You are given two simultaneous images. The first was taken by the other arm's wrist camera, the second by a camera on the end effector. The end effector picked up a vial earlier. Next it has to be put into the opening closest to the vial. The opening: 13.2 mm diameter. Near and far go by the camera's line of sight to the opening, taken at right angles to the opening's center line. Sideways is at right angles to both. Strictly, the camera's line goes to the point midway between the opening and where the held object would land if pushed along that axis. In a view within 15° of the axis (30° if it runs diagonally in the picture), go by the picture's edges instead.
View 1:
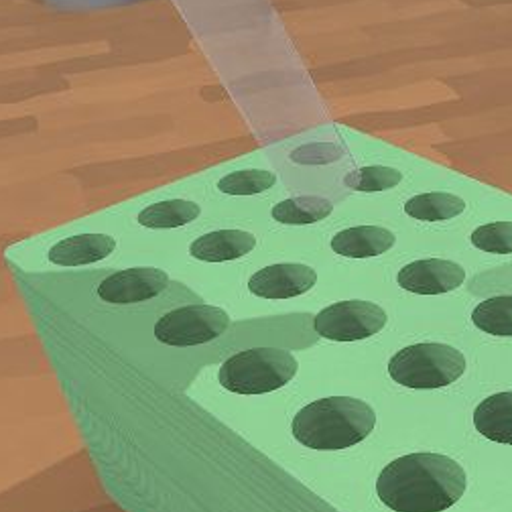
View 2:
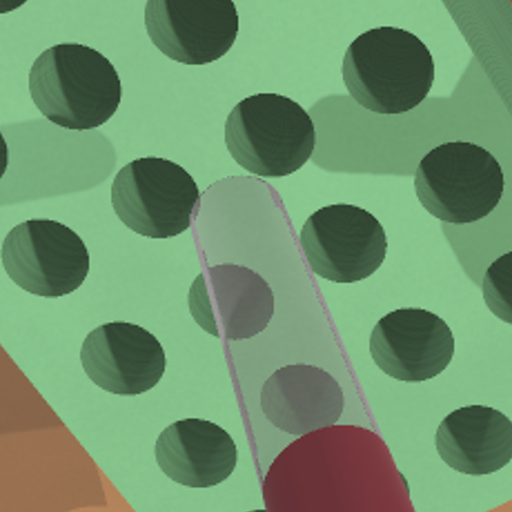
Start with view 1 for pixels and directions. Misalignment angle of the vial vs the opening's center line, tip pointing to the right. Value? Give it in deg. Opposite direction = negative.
21
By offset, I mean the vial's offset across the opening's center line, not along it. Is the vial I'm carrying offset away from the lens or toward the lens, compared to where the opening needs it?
It's offset away from the lens.
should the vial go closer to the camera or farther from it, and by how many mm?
closer to the camera, 0.7 mm
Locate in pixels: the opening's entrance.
[350, 320]
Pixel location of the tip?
[331, 192]
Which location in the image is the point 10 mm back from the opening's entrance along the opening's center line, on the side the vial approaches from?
[343, 271]
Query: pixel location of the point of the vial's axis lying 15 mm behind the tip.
[283, 109]
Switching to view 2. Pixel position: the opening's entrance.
[269, 135]
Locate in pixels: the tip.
[236, 213]
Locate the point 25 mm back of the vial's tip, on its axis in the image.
[274, 322]
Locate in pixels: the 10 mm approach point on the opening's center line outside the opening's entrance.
[257, 163]
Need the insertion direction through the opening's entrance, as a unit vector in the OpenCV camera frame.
[0.00, -0.32, 0.95]
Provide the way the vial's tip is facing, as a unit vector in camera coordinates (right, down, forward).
[-0.35, -0.36, 0.86]
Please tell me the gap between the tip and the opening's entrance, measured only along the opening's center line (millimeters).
24.4
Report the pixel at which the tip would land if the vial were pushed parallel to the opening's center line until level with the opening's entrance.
[269, 140]
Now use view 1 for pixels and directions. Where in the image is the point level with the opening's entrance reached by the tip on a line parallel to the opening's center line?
[349, 317]
